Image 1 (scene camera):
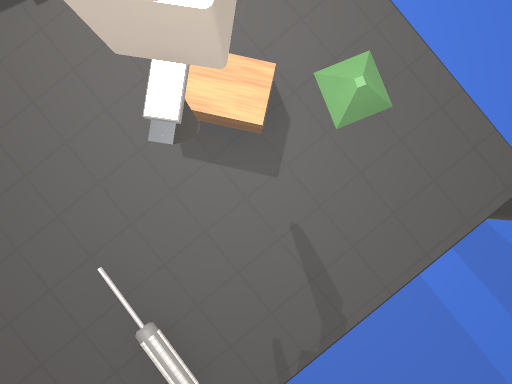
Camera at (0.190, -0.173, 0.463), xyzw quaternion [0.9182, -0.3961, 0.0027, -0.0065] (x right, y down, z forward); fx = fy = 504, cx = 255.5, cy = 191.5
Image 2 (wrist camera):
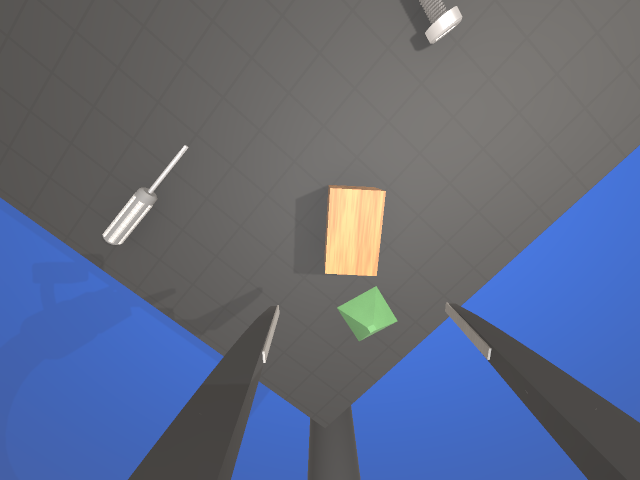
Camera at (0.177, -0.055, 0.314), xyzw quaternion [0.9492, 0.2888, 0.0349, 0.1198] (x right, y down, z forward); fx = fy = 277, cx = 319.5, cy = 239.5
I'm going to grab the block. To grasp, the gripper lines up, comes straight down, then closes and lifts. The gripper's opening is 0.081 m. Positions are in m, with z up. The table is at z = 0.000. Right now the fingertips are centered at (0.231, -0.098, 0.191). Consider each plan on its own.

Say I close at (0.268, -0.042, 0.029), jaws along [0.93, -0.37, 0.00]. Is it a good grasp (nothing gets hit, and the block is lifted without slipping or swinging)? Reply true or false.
false

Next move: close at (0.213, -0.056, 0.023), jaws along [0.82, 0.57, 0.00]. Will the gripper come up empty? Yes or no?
No

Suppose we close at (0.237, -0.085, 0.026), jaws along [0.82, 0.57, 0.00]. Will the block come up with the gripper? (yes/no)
yes

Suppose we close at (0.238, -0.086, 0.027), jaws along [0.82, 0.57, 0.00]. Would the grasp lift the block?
Yes

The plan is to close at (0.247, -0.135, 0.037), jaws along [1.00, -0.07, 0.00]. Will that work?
No.

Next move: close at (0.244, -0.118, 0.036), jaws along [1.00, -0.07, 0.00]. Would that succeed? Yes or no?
No

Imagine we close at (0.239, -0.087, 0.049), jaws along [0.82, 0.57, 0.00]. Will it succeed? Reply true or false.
true

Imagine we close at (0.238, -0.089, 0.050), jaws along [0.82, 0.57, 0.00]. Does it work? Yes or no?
Yes

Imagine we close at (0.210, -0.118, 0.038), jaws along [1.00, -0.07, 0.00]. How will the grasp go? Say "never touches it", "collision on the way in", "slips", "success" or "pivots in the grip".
collision on the way in
